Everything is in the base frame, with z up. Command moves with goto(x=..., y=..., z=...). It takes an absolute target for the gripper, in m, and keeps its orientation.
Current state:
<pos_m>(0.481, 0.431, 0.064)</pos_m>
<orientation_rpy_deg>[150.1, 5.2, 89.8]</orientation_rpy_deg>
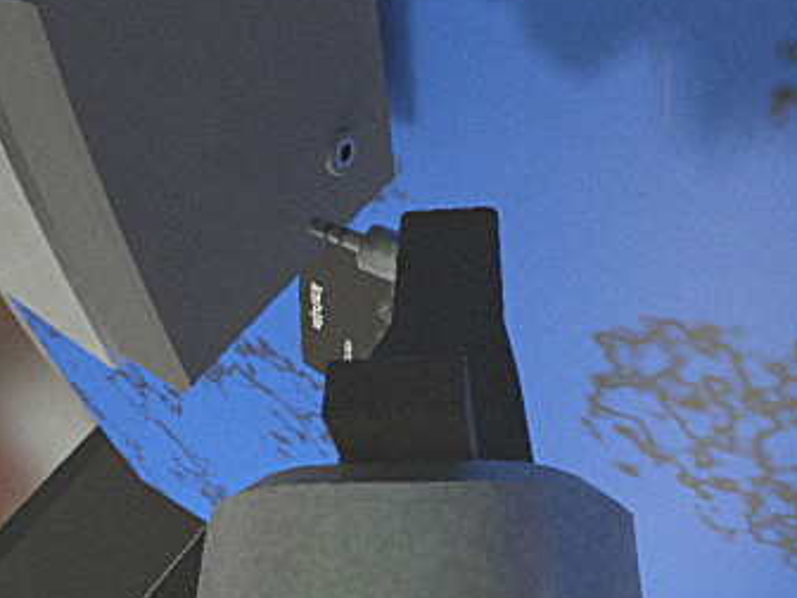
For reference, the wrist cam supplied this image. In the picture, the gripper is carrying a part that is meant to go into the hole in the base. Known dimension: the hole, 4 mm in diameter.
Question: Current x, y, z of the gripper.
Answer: (0.481, 0.431, 0.064)

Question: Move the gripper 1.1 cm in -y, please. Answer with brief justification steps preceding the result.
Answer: Now at (0.481, 0.431, 0.064)
Move by (0.000, -0.011, 0.000)
x: 0.481 + 0.000 = 0.481
y: 0.431 - 0.011 = 0.420
z: 0.064 + 0.000 = 0.064
Answer: goto(x=0.481, y=0.420, z=0.064)
